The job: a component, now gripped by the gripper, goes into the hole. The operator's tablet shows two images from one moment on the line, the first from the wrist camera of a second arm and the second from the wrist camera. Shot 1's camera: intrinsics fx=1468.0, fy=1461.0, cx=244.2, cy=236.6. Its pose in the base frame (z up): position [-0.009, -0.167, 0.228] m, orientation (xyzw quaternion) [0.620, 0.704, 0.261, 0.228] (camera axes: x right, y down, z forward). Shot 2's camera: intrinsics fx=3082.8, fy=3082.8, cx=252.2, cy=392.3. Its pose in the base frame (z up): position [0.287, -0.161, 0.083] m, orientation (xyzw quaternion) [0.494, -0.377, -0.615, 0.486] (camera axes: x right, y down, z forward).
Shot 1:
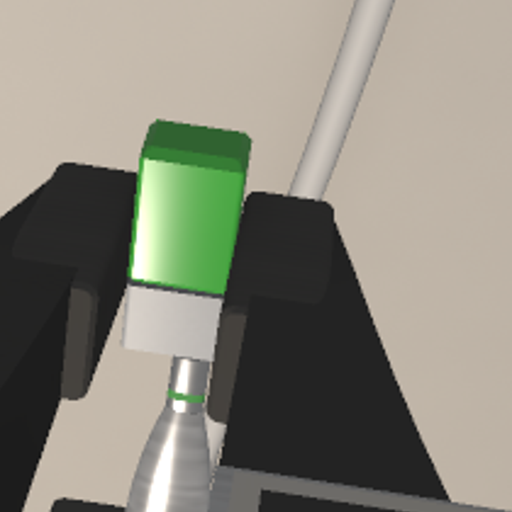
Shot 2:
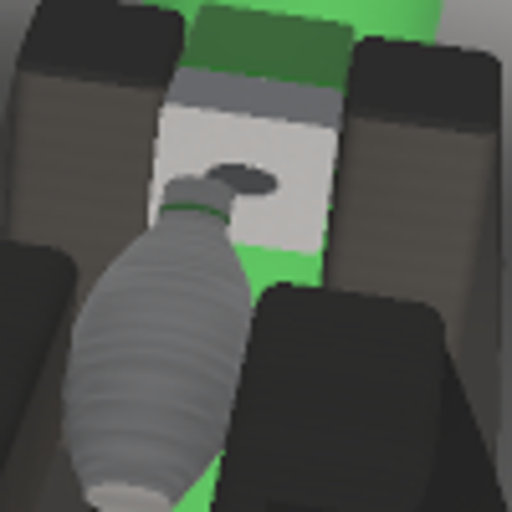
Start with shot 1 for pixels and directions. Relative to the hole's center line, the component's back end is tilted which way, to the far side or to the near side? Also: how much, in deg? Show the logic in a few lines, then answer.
Tip at (192, 356)
20 mm back along its center line: (170, 498)
If it were straight, that would be at (174, 495)
The difference has a component of 4.5 px to the near side
At about 5.68 px/mm, that's 4.5 / 5.68 = 0.8 mm
Its back end leans asin(0.8 / 20) = 2° that way, so its tip points to the far side
So: Near side, 2 degrees
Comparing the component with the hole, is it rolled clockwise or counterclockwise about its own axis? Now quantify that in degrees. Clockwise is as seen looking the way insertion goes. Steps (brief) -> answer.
Across its tip, its midline runs from (173, 353) to (210, 359)
Matched to the hole, that would run from (173, 353) to (210, 359)
So it's rolled about 0°
So: 0 degrees
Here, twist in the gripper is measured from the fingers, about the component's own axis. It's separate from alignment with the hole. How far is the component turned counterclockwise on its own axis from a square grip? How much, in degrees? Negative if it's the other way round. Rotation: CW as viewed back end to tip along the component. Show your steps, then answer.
Across its tip, its midline runs from (173, 353) to (210, 359)
Square in the fingers, that would run from (173, 353) to (210, 359)
So it's rolled about 0°
So: 0
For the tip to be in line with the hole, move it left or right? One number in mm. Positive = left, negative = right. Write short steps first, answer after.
Tip at (192, 356), hole at (174, 334)
Gap along the axis ≈ 2.5 mm
Pushed straight in, it lands at (194, 337)
Its miss has a component of 20.7 px right
Scale that way ≈ 9.2 px/mm
Offset = 20.7 / 9.2 = 2.2 mm
So: 2.2
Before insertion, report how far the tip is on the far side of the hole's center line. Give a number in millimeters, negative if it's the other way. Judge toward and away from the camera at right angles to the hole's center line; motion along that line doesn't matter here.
-0.1
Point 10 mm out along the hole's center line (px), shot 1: (165, 406)
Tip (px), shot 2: (200, 188)
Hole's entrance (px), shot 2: (241, 179)
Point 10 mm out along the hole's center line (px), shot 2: (226, 235)
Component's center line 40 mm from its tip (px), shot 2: (131, 491)
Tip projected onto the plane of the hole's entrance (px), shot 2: (204, 174)
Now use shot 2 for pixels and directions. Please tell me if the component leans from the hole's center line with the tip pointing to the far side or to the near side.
Near side
